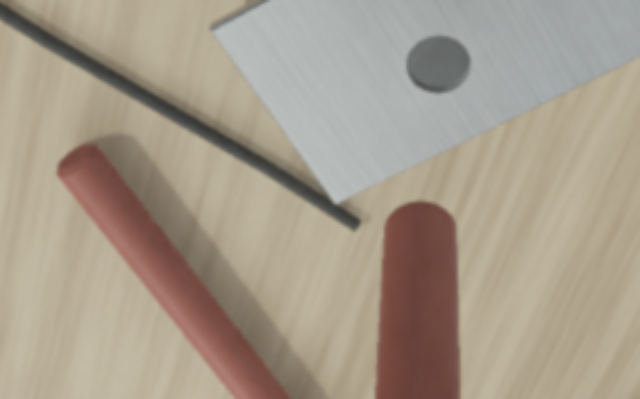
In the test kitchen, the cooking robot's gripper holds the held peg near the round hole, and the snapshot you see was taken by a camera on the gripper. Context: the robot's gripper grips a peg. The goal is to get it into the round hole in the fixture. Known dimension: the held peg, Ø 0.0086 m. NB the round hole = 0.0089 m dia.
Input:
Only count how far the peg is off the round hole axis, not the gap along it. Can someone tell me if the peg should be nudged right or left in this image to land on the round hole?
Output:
It should be nudged right.

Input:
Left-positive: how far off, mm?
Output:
3 mm

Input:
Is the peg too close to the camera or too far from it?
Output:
Too far
